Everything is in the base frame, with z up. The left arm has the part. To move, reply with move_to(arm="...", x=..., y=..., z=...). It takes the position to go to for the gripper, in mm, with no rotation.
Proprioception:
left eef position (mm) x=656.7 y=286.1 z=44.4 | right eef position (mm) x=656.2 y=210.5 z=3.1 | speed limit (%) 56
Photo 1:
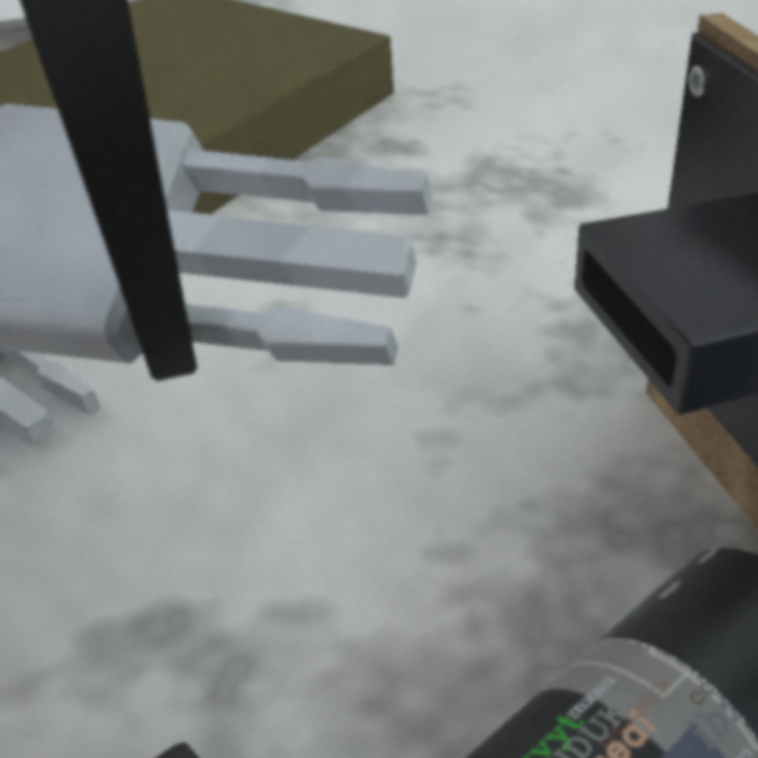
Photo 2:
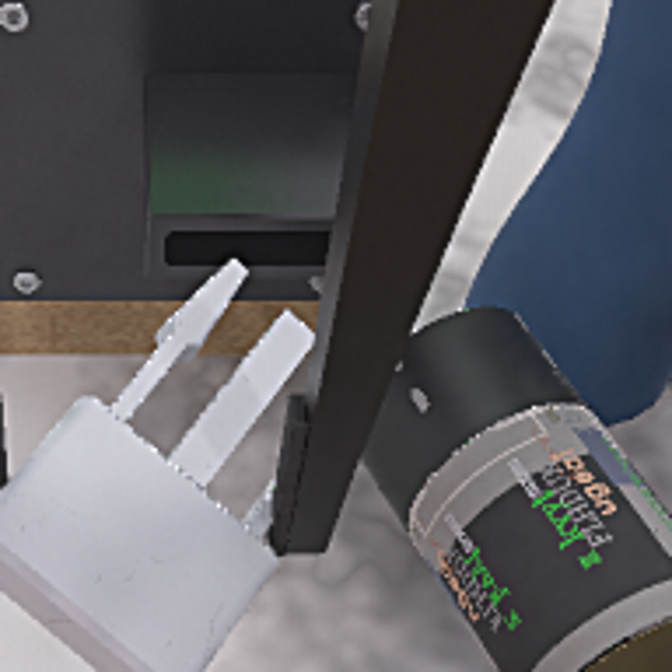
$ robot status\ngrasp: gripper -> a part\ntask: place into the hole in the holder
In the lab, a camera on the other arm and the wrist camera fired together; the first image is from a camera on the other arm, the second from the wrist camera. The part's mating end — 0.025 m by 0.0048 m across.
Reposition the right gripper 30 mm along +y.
move_to(arm="right", x=656.2, y=240.5, z=3.1)
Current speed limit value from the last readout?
56%
